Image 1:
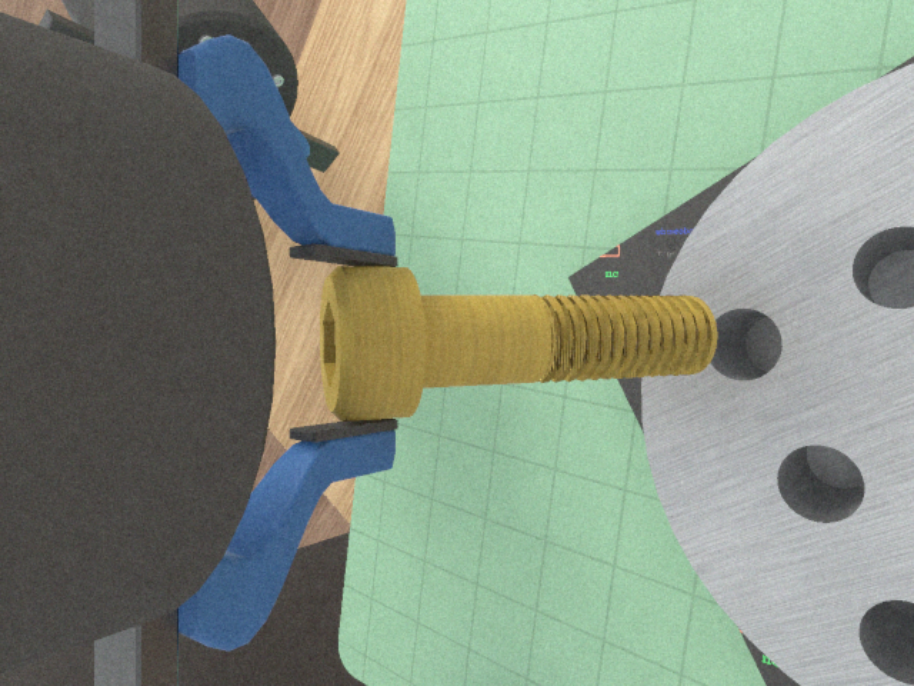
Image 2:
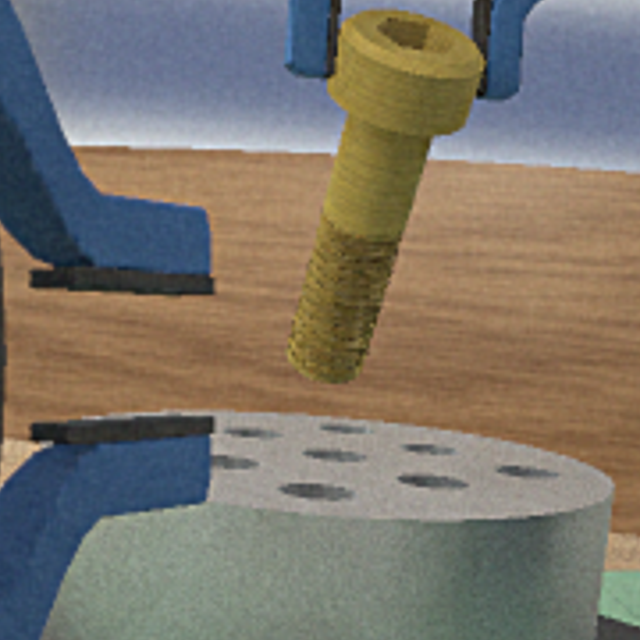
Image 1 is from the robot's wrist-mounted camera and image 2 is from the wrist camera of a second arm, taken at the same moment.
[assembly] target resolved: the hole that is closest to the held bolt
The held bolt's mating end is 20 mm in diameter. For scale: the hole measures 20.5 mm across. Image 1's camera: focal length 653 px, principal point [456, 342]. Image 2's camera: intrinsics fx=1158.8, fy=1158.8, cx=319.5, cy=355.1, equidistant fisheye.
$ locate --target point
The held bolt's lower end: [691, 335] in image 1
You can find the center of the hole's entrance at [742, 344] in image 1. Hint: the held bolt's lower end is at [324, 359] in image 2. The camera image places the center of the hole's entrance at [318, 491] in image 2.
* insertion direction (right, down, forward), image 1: [0.59, 0.00, 0.81]
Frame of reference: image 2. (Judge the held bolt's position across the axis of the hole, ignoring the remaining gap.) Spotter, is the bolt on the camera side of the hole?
Yes
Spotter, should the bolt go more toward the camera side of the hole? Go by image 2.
No
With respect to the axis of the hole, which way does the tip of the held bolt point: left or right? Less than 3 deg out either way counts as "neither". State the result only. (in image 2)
left
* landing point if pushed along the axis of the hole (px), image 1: [727, 336]
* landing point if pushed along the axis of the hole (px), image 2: [313, 494]
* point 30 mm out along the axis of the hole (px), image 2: [328, 375]
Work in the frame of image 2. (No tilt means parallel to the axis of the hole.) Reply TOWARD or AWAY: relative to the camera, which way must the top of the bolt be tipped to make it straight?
AWAY
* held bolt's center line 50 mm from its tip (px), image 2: [372, 188]
